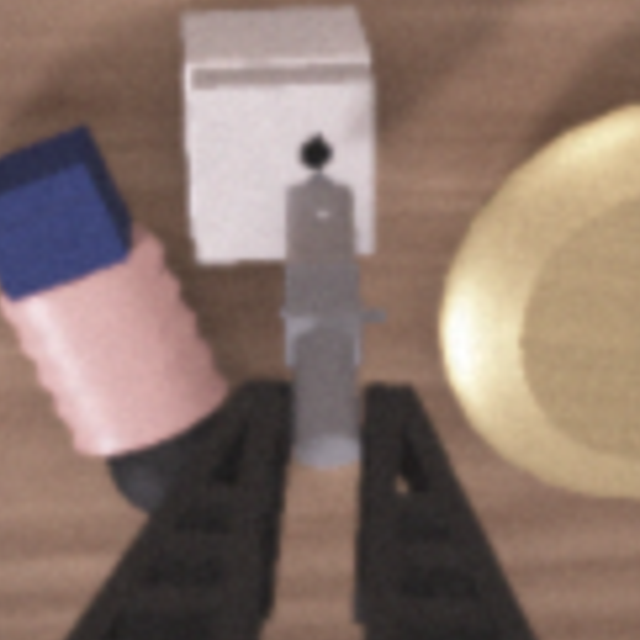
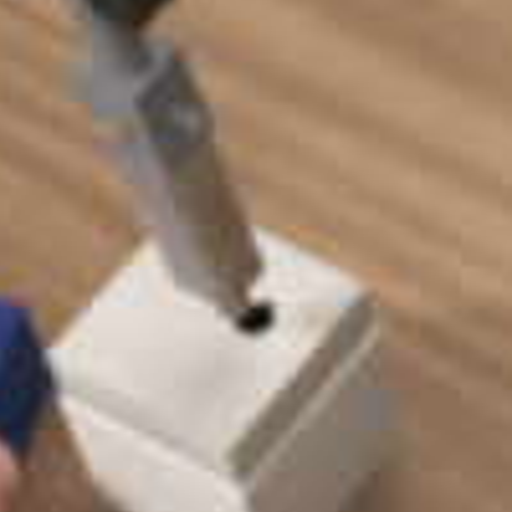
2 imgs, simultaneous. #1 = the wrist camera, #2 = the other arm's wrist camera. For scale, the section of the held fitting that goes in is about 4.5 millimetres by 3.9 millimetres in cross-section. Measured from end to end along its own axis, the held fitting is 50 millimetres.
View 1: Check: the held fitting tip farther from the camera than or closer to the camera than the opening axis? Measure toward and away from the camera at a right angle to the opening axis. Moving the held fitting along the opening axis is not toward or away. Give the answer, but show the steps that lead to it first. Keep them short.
View 1: tip at (318, 185), opening at (315, 154)
View 2: tip at (233, 304), opening at (254, 319)
Let g be the gap along the axis, d the offset away from view 1's camera, and s the offset to the right in view 1
s ≈ -0.4 mm
In view 1 it looks 3.9 mm out along the axis: 0.44 g + 0.9 d = 3.9
In view 2 it looks 1.8 mm out along the axis: 0.65 g - 0.6 d - 0.47 s = 1.8
Solving: g = 4.5 mm, d = 2.2 mm
So: Farther
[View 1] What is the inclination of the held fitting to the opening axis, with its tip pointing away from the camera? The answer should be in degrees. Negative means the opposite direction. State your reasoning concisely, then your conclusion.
If it were straight, the held fitting would be seen about 27° from end-on
It's seen about 31° from end-on
Its back end leans 31 - 27 = 4° farther from the camera, so its tip points closer to the camera
So: -4
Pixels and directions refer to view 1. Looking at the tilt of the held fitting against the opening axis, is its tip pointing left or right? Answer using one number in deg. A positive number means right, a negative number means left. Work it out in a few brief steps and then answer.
Tip at (318, 185)
50 mm back along its center line: (327, 448)
If it were straight, that would be at (367, 418)
The difference has a component of 45.2 px left
At about 10.37 px/mm, that's 45.2 / 10.37 = 4.4 mm
Its back end leans asin(4.4 / 50) = 5° that way, so its tip points right
So: 5
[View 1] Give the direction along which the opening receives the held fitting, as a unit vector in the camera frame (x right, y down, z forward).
[-0.07, -0.44, 0.89]
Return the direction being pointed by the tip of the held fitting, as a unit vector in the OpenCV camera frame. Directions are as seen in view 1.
[0.00, -0.51, 0.86]
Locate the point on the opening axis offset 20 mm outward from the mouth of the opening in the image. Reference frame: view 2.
(215, 178)
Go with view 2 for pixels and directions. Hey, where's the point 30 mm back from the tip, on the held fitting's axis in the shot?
(132, 80)
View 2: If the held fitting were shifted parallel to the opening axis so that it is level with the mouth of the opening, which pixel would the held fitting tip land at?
(241, 333)
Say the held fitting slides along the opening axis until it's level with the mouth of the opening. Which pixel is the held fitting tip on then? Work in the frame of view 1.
(315, 169)
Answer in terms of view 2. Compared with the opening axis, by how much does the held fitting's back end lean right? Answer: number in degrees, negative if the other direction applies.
-6
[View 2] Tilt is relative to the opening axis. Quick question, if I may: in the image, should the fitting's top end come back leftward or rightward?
It should come back 6° rightward.
